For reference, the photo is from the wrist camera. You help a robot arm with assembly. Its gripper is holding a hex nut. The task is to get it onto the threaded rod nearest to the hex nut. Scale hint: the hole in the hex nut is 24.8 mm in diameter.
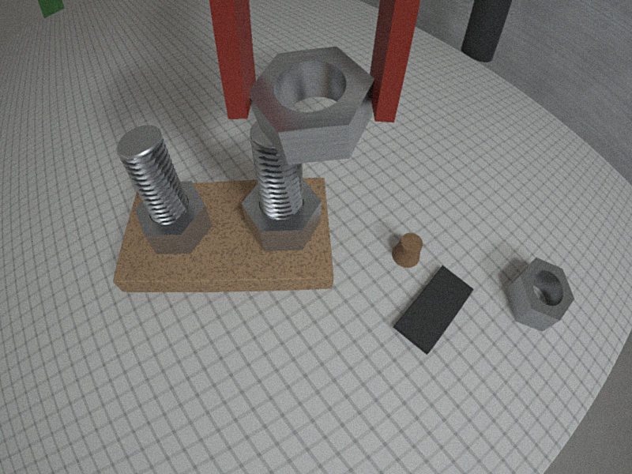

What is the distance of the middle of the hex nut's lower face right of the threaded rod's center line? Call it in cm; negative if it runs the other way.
1.6
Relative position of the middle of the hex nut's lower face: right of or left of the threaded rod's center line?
Right
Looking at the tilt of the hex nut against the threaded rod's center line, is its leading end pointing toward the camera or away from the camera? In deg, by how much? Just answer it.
Away, 13.9°
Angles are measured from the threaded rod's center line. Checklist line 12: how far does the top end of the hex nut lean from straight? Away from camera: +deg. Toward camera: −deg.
-13.9°
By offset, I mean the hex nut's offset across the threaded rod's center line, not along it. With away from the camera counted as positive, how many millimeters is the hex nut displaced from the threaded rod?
-13 mm
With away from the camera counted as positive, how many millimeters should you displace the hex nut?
13 mm
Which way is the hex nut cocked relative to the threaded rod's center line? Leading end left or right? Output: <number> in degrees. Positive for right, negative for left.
7.6
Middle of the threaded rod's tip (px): [275, 128]
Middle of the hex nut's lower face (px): [315, 120]
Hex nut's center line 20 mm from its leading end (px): [309, 85]
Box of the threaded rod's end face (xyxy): [251, 114, 300, 144]
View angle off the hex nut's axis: 38.4°
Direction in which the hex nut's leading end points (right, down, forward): [0.09, 0.32, 0.94]
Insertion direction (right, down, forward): [-0.03, 0.54, 0.84]
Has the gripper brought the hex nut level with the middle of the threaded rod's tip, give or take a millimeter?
No
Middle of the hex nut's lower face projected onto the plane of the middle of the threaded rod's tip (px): [314, 146]
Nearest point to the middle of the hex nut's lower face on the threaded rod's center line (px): [274, 103]
